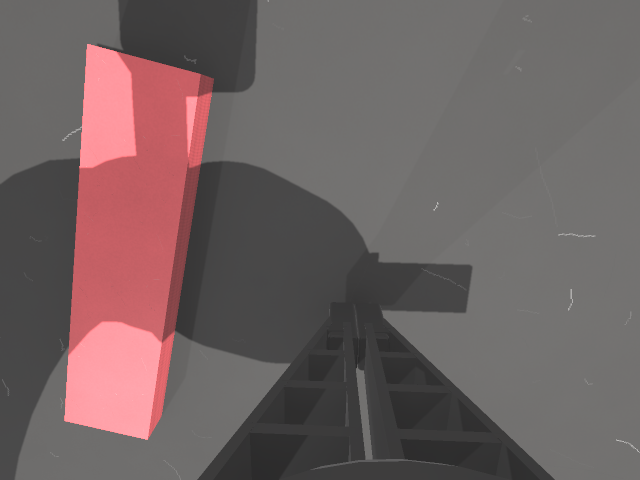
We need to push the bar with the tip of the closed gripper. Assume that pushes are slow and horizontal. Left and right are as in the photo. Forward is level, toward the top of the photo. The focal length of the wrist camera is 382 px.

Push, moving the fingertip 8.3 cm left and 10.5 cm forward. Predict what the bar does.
It slides, and turns counterclockwise by about 25° (seen from above).

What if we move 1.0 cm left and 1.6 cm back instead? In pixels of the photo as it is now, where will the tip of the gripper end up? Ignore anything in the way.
(329, 351)
